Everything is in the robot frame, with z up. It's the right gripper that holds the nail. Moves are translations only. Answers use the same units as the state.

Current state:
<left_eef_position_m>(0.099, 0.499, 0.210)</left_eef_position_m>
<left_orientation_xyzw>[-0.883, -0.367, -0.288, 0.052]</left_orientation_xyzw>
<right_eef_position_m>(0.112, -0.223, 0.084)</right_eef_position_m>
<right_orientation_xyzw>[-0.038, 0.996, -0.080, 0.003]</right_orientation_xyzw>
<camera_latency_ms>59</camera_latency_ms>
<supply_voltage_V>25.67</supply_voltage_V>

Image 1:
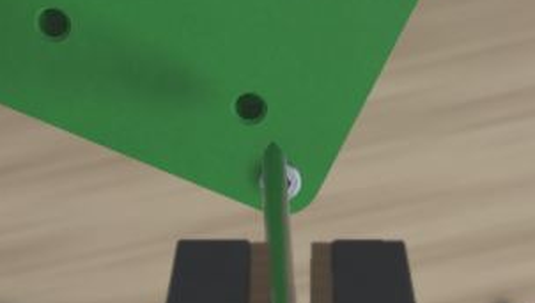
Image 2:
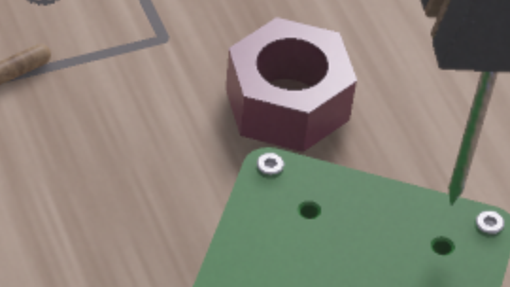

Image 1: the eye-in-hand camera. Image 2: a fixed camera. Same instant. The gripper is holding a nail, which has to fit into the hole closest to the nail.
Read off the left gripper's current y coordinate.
0.499 m
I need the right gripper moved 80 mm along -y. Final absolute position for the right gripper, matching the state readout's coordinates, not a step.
(0.112, -0.303, 0.084)
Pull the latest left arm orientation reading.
[-0.883, -0.367, -0.288, 0.052]
